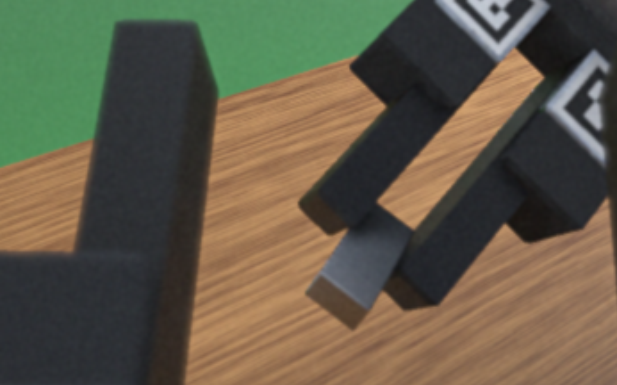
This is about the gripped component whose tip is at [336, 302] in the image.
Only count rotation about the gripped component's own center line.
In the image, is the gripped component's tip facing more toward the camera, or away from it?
toward

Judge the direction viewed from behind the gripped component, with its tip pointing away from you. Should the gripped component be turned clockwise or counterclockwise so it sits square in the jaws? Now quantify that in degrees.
counterclockwise, 9°

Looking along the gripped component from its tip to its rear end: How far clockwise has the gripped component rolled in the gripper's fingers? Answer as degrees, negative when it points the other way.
-9

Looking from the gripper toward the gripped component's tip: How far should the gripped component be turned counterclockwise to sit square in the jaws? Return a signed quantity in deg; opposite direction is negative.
+9
